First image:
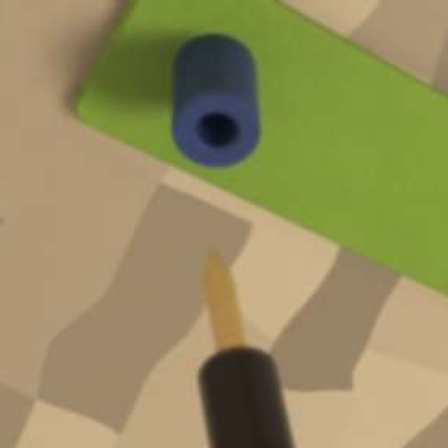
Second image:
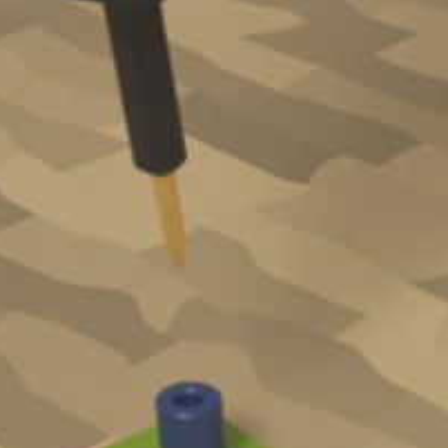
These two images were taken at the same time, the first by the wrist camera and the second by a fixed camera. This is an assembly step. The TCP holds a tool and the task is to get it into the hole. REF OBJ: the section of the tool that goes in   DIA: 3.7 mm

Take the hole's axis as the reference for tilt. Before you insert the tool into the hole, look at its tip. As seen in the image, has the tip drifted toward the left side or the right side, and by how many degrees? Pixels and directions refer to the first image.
The left side, 7 degrees
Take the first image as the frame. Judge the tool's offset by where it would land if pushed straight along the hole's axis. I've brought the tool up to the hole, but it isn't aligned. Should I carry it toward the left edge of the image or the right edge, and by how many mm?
The right edge, 1 mm
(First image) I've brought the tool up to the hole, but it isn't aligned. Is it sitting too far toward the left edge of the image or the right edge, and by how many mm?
The left edge, 1 mm
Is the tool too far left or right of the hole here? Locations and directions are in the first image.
left
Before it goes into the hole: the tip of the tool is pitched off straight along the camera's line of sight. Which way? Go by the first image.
Toward the lens
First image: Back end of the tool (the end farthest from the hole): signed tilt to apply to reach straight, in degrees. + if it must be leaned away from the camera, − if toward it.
-2°
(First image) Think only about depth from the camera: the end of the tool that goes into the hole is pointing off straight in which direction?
Toward the camera
